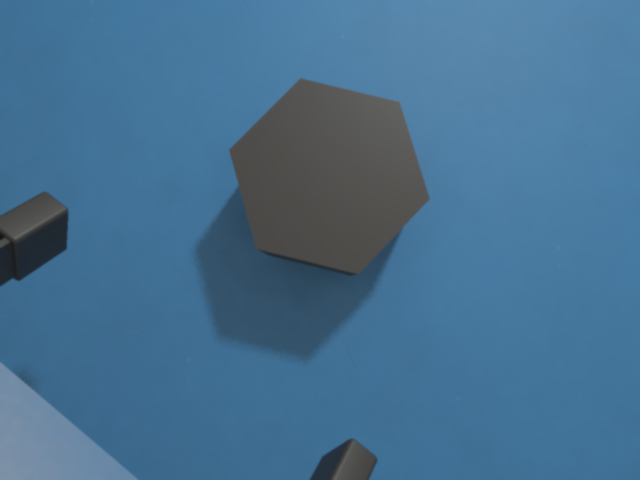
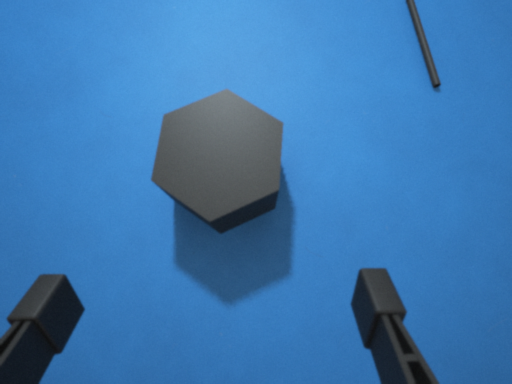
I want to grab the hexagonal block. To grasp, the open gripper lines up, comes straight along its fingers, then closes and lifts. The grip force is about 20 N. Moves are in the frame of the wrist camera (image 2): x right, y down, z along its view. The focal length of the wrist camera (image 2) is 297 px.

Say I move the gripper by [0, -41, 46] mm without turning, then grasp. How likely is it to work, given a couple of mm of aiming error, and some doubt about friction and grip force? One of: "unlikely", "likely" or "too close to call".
likely

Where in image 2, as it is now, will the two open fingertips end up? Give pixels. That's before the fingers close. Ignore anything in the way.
[132, 180] and [324, 176]

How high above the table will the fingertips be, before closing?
29 mm

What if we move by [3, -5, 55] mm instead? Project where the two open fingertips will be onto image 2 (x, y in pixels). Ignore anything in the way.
[145, 249] and [326, 245]
